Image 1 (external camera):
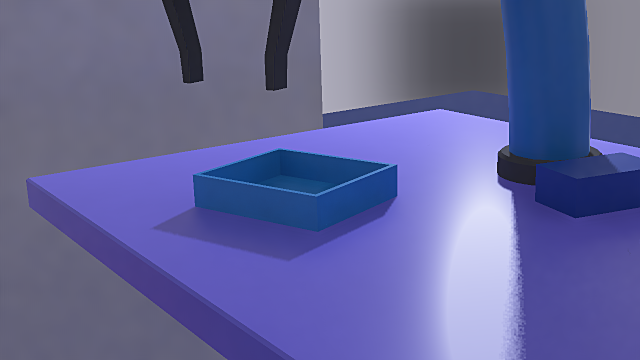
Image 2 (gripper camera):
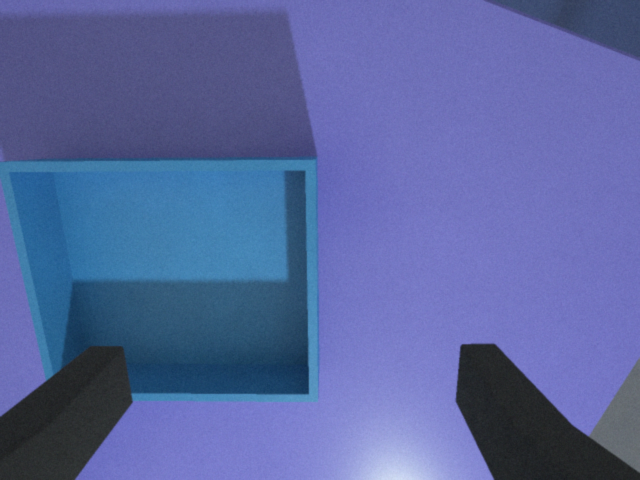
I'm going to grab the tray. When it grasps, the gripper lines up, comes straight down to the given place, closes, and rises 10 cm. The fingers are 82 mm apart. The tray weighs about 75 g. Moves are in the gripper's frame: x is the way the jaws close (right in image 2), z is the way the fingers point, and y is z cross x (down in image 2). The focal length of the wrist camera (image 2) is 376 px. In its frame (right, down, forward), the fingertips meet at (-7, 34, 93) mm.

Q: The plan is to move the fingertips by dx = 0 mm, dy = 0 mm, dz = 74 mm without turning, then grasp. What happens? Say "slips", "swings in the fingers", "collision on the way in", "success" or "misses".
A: success

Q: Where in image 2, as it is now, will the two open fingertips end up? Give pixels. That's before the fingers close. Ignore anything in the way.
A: (214, 273) and (401, 271)
